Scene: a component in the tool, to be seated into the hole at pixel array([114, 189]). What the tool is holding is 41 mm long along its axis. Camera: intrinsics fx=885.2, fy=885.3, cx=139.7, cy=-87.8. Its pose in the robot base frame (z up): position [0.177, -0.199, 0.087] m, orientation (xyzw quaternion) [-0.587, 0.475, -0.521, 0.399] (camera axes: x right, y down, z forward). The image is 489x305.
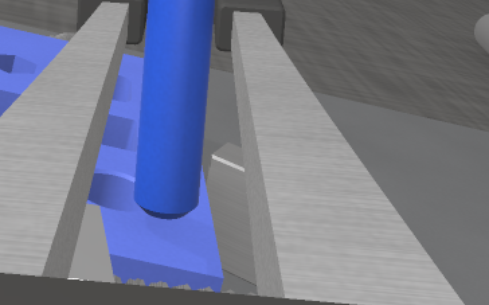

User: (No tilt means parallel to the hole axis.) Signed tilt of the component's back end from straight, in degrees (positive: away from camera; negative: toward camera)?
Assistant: +2°
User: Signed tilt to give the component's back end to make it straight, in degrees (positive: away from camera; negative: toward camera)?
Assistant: -2°
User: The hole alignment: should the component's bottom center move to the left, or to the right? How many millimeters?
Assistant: left, 9 mm
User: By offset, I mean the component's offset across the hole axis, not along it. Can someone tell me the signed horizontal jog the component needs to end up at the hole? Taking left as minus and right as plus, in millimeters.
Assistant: -9 mm
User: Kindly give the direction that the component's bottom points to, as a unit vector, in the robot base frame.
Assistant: [-0.04, -0.16, -0.99]
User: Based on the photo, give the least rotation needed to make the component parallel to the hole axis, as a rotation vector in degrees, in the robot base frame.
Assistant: [9, -3, 0]
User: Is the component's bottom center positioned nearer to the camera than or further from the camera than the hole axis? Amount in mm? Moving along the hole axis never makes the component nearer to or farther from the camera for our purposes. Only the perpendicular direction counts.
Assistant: nearer, 7 mm
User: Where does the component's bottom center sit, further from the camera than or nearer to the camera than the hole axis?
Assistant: nearer
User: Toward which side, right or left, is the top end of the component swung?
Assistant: left
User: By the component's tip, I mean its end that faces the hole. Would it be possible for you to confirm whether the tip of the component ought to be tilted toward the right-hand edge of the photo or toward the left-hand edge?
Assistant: It ought to be tilted toward the left-hand edge.
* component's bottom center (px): x=165, y=209
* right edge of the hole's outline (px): x=151, y=199
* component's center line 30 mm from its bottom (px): x=178, y=34
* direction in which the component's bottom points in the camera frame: [-0.07, 0.99, 0.10]
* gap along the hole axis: 2 mm
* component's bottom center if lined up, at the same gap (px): x=117, y=177
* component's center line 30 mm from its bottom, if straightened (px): x=208, y=41
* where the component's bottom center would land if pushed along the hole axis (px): x=162, y=222
